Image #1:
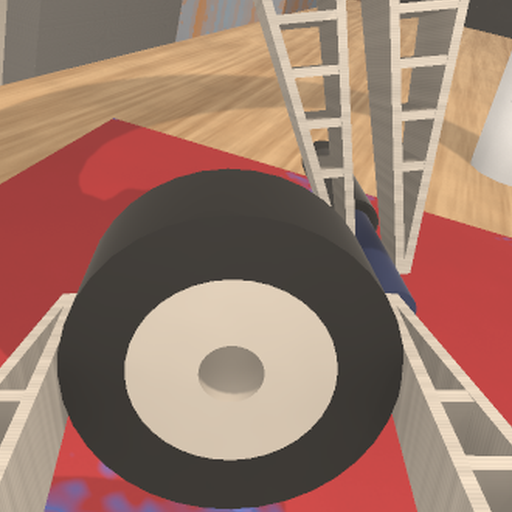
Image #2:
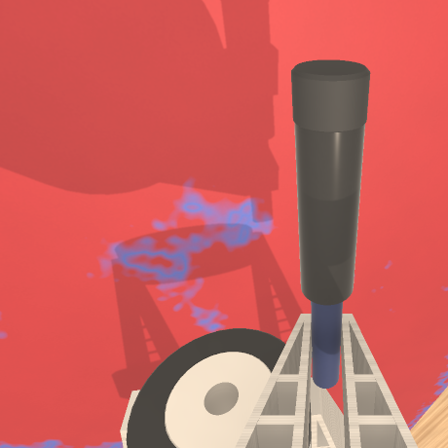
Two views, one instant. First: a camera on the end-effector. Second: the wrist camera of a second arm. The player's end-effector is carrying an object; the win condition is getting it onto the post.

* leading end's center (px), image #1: (228, 300)
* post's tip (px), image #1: (394, 310)
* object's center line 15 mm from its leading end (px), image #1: (230, 361)
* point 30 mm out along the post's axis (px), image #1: (466, 460)
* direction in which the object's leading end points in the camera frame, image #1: [-0.02, -0.28, 0.96]
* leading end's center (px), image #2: (221, 398)
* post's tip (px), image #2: (325, 375)
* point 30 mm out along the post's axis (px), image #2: (324, 431)
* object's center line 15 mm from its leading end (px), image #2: (230, 427)
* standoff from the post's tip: 2 mm
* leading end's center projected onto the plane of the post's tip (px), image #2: (220, 394)
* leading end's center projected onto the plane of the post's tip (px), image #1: (228, 294)
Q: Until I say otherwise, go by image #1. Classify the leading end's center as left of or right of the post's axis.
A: left
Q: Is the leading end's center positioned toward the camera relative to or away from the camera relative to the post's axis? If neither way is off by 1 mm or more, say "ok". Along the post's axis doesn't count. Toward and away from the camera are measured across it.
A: toward
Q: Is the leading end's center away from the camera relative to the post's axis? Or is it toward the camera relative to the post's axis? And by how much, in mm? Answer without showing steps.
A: toward, 10 mm
